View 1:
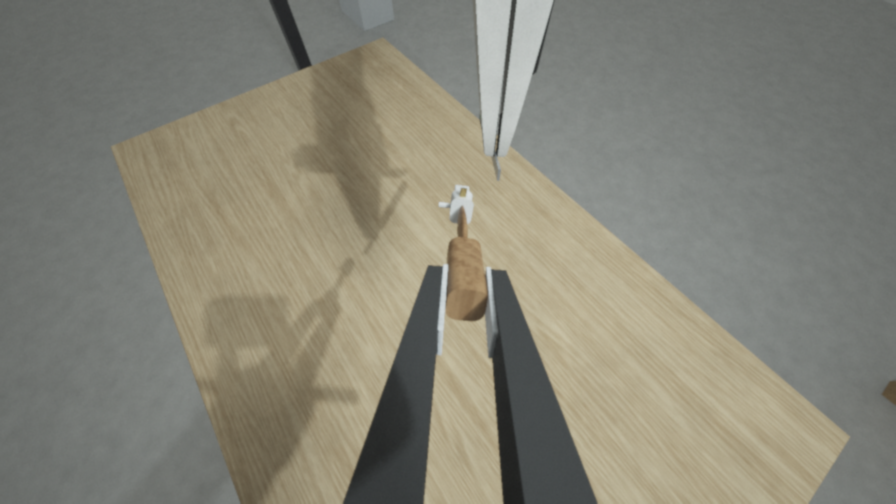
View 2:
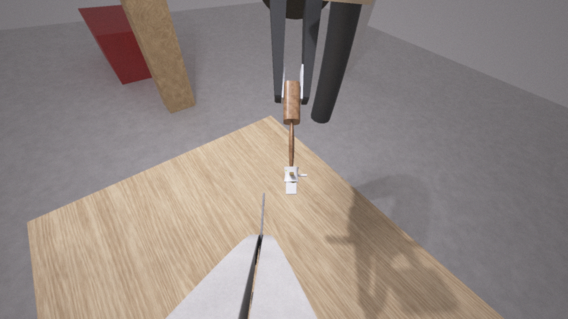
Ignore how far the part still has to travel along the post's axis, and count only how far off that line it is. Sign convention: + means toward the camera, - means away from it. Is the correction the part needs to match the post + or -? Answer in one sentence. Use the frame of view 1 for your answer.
The correction is +.
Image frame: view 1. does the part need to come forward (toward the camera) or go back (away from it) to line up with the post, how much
forward, 8 mm
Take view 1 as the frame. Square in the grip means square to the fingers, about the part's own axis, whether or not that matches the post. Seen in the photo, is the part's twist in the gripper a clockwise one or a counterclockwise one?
It's a clockwise twist.
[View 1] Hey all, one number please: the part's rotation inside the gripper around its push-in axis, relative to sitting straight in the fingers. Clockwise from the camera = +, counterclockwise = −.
3.9°
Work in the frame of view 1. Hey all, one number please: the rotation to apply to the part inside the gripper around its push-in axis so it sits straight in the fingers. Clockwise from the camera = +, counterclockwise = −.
-3.9°
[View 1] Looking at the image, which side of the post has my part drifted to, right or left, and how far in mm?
Left, 20 mm
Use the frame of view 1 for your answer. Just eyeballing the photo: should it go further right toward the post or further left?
It should go further right.
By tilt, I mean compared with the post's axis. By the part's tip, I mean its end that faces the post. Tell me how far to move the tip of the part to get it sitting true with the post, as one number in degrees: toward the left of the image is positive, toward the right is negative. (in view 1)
-1.8°
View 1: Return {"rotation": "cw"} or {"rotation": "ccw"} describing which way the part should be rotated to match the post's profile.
{"rotation": "ccw"}
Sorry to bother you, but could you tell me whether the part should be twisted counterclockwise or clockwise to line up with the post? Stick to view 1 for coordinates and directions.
Counterclockwise
